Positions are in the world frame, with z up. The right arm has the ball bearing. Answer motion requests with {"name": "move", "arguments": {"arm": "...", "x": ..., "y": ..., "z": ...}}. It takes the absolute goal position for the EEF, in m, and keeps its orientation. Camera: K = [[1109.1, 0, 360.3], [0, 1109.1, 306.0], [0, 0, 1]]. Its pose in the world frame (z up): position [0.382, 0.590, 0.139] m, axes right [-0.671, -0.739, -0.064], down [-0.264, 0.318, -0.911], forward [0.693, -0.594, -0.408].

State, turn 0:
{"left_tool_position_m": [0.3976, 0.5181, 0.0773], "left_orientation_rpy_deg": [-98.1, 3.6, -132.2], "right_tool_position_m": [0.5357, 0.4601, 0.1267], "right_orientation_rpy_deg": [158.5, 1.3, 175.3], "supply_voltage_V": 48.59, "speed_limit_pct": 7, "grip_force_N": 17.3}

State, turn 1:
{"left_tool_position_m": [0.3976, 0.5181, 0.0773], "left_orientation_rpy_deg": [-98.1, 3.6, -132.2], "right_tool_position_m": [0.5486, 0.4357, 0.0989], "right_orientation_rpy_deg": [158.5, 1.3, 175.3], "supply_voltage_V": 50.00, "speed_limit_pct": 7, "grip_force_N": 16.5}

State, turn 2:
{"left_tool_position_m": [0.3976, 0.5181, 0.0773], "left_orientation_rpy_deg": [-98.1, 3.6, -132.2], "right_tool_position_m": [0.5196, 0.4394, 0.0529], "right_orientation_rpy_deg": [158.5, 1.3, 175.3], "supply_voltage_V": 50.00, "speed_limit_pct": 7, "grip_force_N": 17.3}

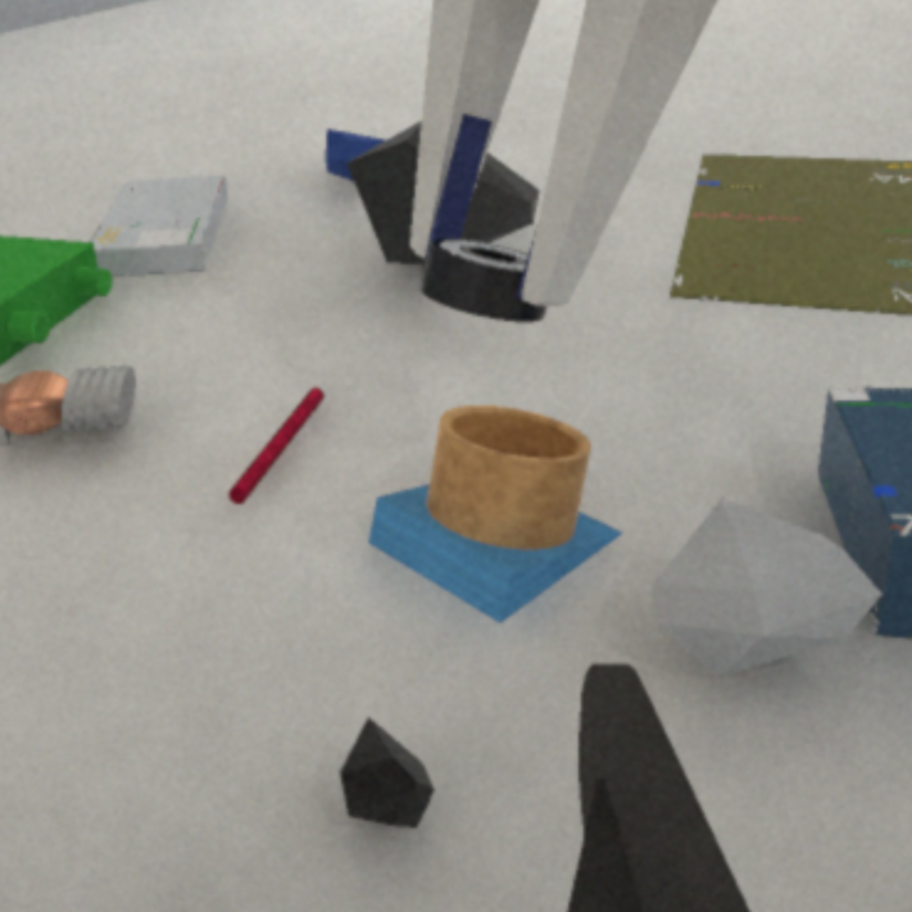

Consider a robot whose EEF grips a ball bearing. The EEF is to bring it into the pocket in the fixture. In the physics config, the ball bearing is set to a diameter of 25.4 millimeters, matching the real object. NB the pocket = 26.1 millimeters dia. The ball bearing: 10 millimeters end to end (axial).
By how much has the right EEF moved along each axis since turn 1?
[-0.0290, 0.0037, -0.0460]
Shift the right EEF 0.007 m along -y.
{"name": "move", "arguments": {"arm": "right", "x": 0.5196, "y": 0.4324, "z": 0.0529}}
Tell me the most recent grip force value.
17.3 N
